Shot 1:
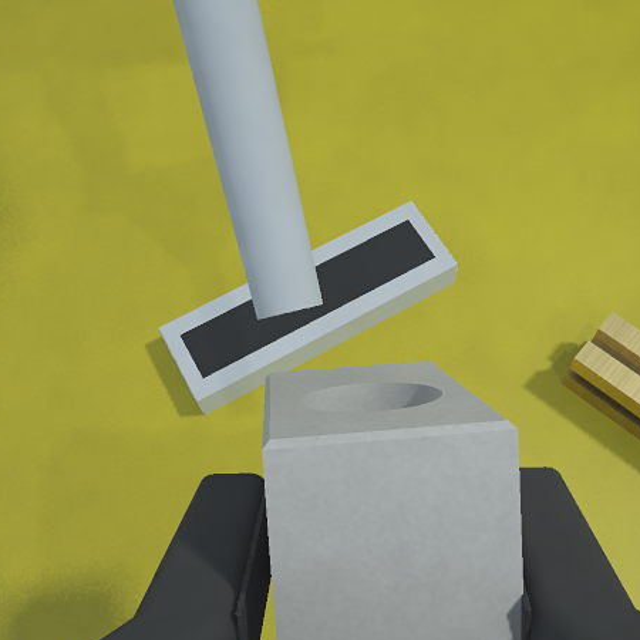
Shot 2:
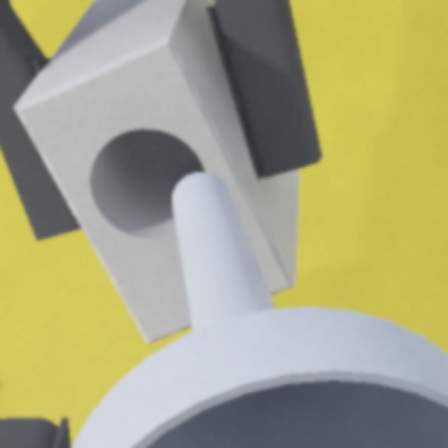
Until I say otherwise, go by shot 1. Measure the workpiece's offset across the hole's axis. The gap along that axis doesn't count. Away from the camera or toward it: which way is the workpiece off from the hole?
away
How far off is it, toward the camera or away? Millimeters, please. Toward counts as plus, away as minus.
-1.3 mm
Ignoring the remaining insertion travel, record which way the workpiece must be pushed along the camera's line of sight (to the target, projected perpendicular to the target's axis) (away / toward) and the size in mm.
Toward, 1.3 mm
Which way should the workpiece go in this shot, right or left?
It should go right.
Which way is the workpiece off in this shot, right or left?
It's off to the left.
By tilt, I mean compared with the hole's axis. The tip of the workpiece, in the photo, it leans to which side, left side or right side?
right
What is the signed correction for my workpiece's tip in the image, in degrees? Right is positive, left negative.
-10°
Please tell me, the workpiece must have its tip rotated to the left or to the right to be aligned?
To the left.
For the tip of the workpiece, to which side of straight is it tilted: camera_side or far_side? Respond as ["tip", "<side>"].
["tip", "camera_side"]
